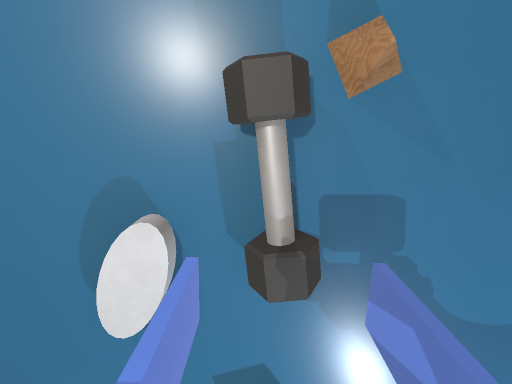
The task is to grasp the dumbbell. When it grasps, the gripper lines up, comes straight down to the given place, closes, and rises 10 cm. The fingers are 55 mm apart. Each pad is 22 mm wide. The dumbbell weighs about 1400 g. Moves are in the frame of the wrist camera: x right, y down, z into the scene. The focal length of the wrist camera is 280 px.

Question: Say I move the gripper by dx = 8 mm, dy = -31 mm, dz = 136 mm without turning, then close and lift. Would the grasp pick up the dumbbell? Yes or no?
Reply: No

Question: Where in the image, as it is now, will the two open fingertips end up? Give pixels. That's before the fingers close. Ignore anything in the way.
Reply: (243, 192) and (310, 194)

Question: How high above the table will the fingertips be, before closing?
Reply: 32 mm
